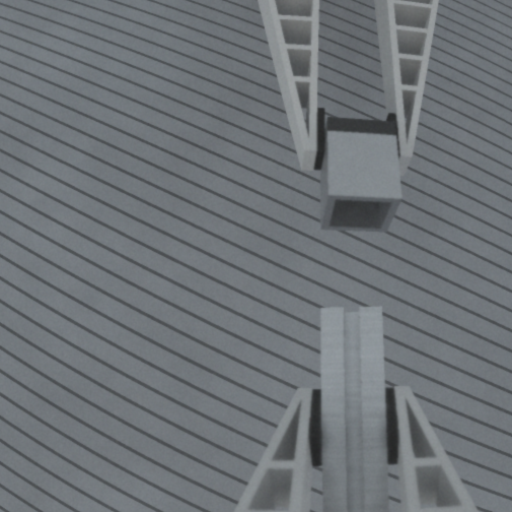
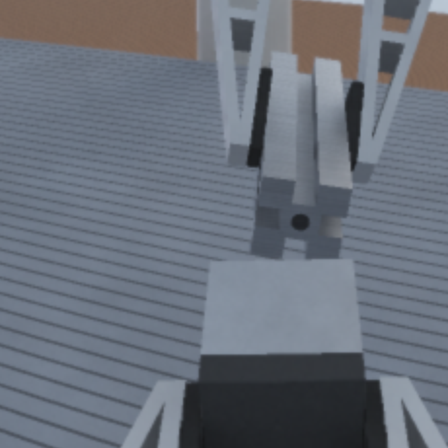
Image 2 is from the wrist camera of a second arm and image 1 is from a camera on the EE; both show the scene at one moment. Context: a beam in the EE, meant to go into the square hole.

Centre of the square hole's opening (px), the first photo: [359, 214]
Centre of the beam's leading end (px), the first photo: [352, 315]
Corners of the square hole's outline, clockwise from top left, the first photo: [335, 199], [392, 202], [381, 228], [328, 226]
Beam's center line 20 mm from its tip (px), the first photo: [353, 392]
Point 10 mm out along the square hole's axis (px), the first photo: [361, 247]
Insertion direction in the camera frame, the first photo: [-0.05, -0.92, 0.38]
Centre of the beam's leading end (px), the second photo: [300, 222]
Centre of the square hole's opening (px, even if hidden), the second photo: [282, 317]
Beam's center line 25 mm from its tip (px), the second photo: [300, 158]
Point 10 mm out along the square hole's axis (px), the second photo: [282, 279]
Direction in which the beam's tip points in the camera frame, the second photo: [0.00, 0.44, -0.90]
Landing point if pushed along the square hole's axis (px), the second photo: [303, 325]
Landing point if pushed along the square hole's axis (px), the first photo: [348, 216]

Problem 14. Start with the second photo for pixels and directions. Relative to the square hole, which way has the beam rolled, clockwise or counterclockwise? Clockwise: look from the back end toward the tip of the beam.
Counterclockwise

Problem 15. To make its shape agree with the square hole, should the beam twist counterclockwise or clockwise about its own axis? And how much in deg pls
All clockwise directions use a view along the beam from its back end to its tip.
9.7° clockwise

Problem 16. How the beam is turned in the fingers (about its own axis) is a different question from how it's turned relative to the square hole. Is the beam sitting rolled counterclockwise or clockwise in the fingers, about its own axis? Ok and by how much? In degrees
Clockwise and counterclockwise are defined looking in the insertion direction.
0.1° counterclockwise

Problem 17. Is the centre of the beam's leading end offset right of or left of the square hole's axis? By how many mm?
3.0 mm right

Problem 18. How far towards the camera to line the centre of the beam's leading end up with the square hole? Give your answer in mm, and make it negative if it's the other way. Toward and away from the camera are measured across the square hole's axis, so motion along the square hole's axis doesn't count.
1.3

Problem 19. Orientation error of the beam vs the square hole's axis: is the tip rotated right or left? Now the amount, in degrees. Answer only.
1.0° left
